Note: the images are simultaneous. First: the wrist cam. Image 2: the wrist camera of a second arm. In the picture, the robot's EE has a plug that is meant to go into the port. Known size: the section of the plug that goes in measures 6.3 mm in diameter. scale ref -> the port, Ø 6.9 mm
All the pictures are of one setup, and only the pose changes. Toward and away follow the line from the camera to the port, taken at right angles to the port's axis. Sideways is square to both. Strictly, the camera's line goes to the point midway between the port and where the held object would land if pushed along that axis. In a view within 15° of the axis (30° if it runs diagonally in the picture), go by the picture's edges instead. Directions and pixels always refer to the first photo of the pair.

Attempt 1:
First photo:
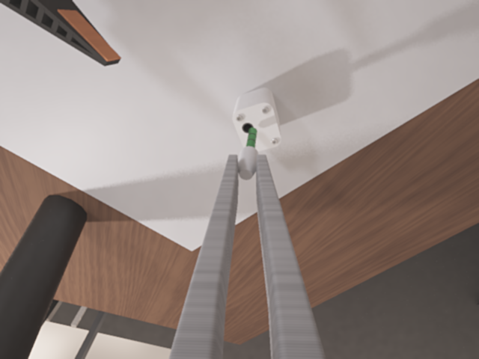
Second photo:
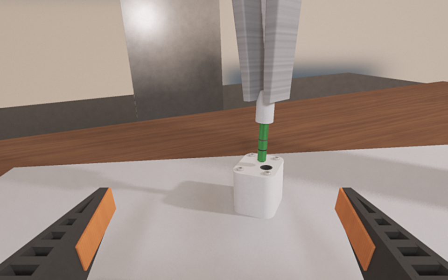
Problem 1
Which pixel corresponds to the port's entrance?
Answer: (247, 128)
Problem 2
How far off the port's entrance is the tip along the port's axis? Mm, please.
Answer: 3.8 mm

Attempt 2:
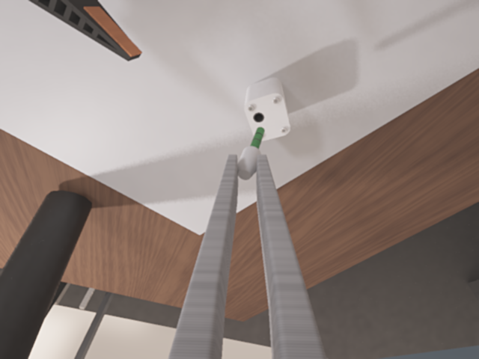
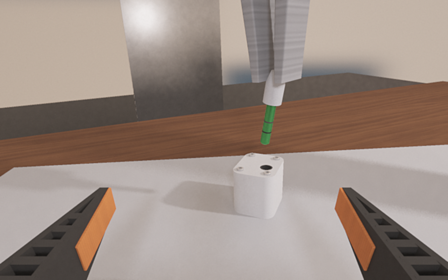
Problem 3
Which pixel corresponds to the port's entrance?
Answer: (258, 117)
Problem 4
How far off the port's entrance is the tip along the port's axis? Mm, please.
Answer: 18.1 mm

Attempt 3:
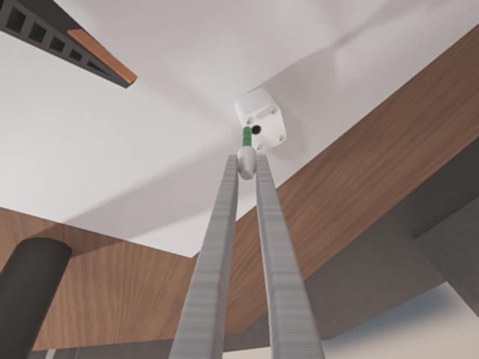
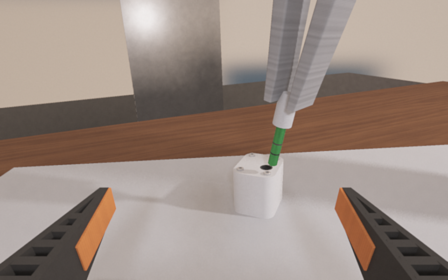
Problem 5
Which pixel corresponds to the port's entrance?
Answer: (256, 129)
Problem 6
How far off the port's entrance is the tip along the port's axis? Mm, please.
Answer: 6.8 mm

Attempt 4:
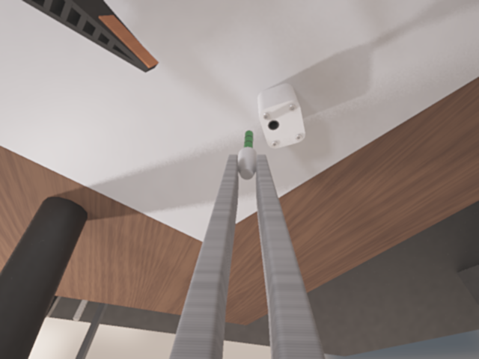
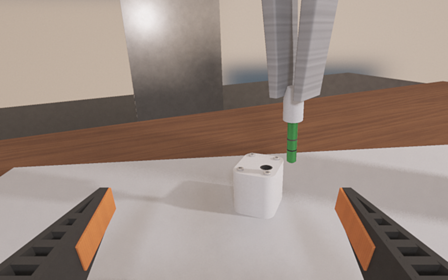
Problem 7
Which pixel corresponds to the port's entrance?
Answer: (273, 125)
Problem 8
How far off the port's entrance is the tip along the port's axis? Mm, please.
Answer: 9.5 mm

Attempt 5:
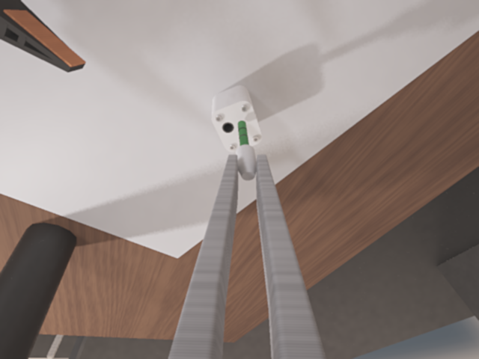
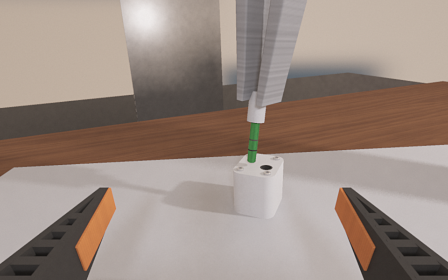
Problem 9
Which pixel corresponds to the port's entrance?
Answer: (228, 127)
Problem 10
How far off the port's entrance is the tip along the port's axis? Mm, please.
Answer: 3.0 mm

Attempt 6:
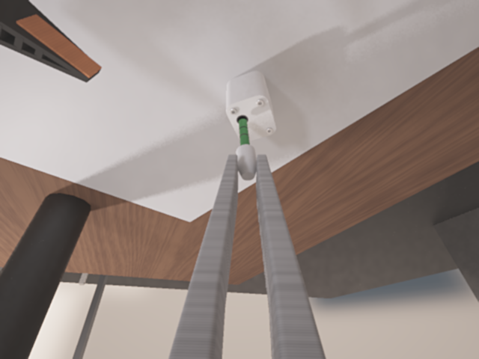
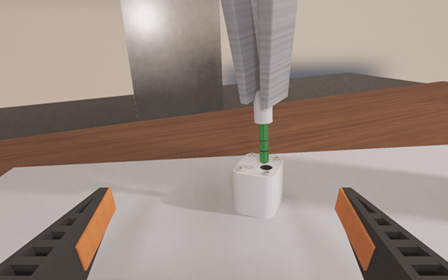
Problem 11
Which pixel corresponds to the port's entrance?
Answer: (242, 119)
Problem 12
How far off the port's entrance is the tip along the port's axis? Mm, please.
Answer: 4.9 mm
